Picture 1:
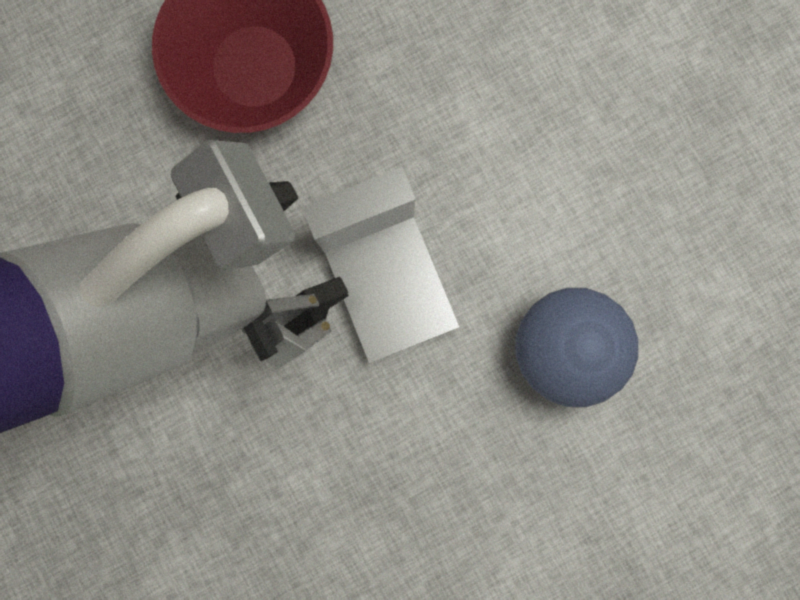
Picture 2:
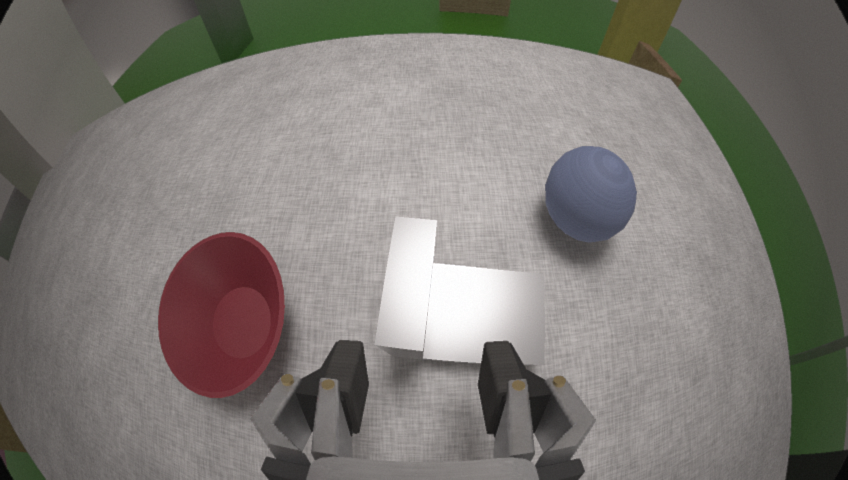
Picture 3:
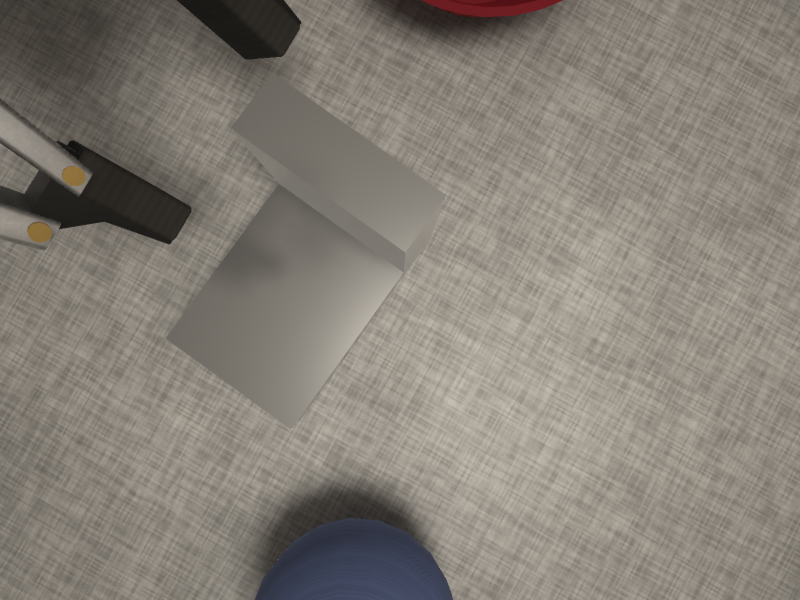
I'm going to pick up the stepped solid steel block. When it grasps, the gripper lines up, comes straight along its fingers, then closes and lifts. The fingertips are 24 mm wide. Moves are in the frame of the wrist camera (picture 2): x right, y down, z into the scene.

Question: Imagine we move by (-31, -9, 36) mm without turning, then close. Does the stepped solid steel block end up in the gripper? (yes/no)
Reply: no

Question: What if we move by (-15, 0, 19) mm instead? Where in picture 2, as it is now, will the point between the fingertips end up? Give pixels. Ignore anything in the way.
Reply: (392, 349)

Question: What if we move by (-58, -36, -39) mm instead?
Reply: (234, 293)

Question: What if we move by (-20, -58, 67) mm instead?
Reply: (391, 231)

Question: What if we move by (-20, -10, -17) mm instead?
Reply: (367, 357)

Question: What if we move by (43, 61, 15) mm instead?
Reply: (501, 447)

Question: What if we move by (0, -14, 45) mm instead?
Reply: (423, 310)

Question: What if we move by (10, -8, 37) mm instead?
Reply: (442, 324)

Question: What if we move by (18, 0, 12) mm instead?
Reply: (462, 355)
